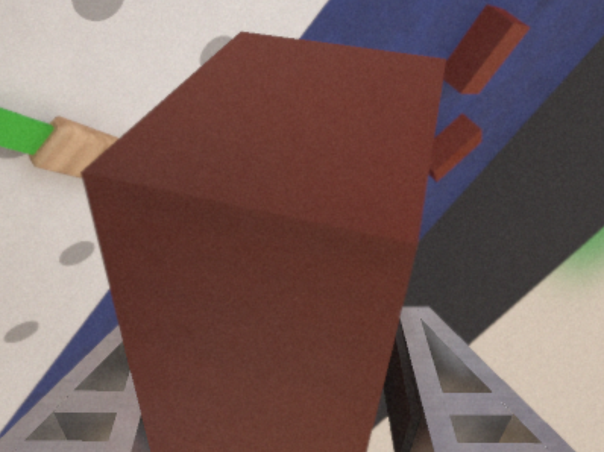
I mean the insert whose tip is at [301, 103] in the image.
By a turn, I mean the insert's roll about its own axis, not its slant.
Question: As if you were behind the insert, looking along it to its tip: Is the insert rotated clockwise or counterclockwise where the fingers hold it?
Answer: counterclockwise
